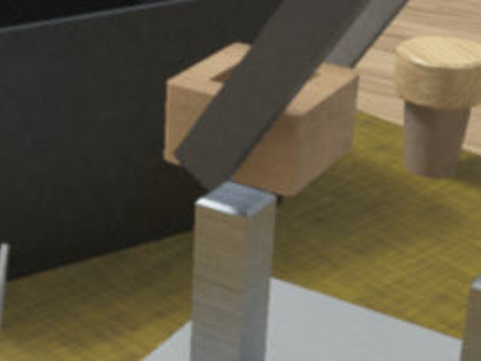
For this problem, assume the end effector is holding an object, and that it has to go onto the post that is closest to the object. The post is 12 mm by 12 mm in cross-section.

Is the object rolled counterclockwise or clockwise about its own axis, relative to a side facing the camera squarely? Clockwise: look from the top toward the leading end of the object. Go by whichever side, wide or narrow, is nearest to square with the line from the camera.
Clockwise

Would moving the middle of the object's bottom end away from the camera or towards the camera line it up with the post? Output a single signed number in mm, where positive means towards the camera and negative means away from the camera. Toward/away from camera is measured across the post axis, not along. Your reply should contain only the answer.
-6

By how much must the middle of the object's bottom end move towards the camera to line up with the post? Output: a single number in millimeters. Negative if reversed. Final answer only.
-6
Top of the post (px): (236, 196)
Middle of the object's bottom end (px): (259, 153)
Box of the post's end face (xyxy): [202, 181, 270, 211]
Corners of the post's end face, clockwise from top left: (202, 198), (227, 181), (270, 193), (246, 211)
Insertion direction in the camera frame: [-0.01, 0.92, 0.40]
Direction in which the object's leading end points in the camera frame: [-0.02, 0.91, 0.41]
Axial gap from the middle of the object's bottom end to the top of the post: 12 mm
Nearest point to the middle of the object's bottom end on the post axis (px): (239, 141)
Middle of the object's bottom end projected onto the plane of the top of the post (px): (256, 209)
